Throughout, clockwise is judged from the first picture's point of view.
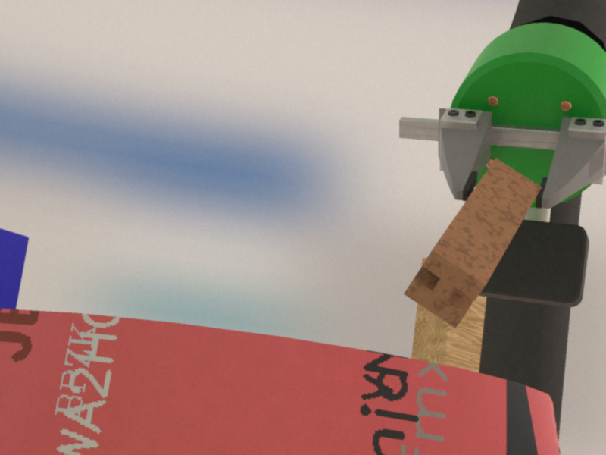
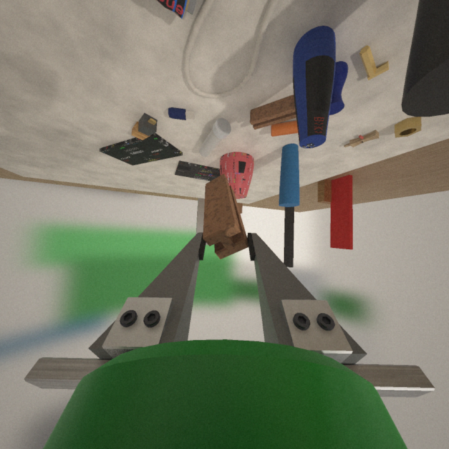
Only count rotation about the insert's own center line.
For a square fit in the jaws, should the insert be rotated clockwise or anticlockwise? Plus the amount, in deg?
28.2° anticlockwise
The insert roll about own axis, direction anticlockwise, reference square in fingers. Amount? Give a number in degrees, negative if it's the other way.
-28.2
